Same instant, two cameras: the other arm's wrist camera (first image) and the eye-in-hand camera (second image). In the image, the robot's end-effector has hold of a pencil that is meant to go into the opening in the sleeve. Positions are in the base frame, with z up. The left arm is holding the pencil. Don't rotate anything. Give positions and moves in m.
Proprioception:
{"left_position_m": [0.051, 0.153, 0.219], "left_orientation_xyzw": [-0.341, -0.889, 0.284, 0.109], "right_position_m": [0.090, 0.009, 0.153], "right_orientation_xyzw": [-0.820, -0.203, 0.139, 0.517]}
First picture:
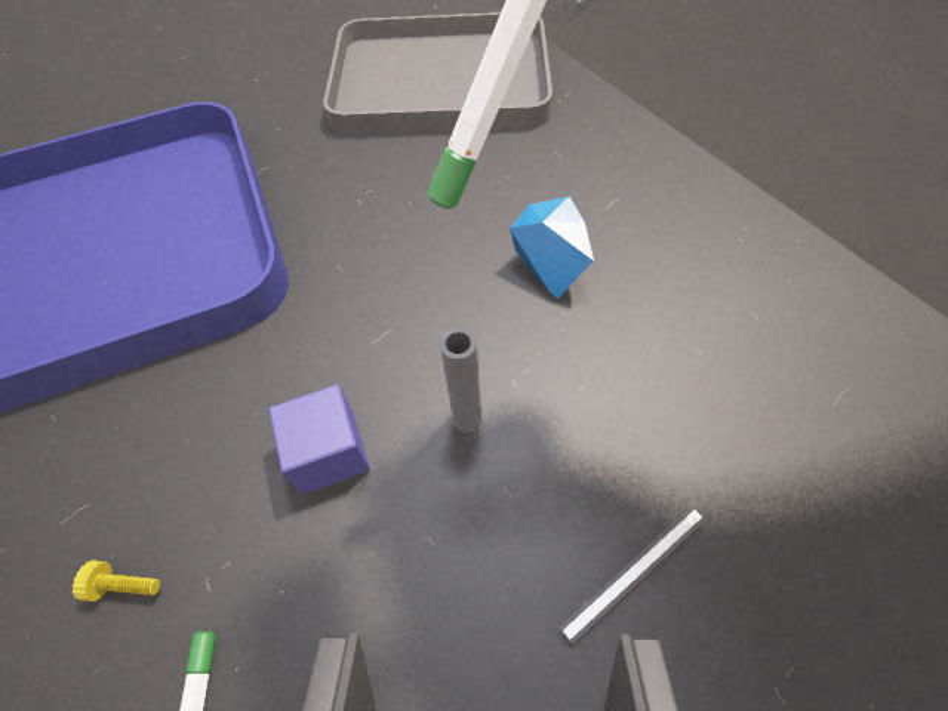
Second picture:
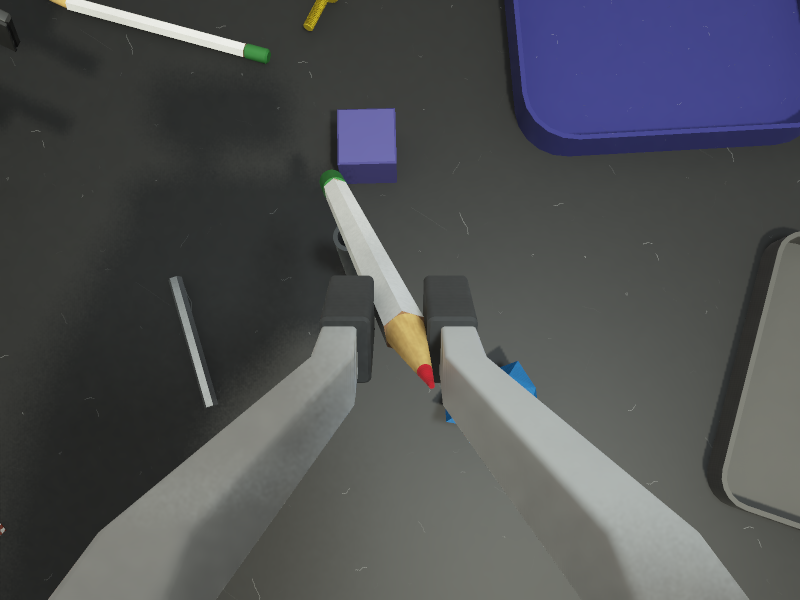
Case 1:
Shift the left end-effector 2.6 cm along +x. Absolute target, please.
[0.077, 0.153, 0.219]
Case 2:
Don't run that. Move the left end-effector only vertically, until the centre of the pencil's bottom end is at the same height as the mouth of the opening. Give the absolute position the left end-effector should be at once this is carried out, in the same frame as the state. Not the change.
[0.051, 0.153, 0.152]
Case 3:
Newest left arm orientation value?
[-0.341, -0.889, 0.284, 0.109]
